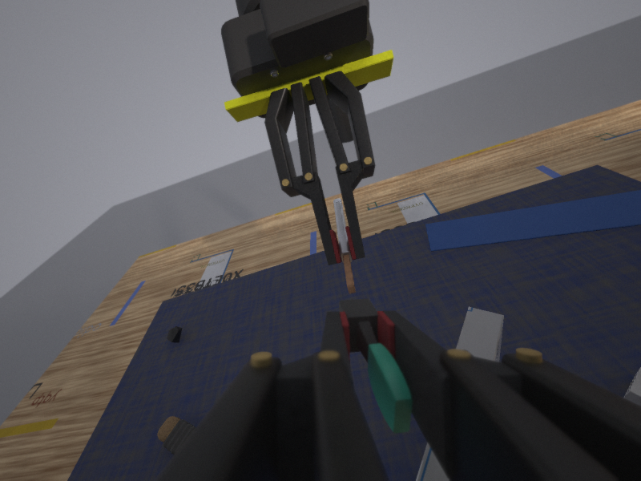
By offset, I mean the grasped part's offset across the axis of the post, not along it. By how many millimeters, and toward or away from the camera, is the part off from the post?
1 mm away from the camera.

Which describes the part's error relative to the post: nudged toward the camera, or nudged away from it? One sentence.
It's nudged away from the camera.

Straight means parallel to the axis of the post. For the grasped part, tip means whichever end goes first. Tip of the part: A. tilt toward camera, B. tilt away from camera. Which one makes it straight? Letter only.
A

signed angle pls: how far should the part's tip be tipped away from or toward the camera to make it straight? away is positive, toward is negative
-12°

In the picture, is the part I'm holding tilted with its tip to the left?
Yes

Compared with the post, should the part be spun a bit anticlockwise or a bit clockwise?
anticlockwise

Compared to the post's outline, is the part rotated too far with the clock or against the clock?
with
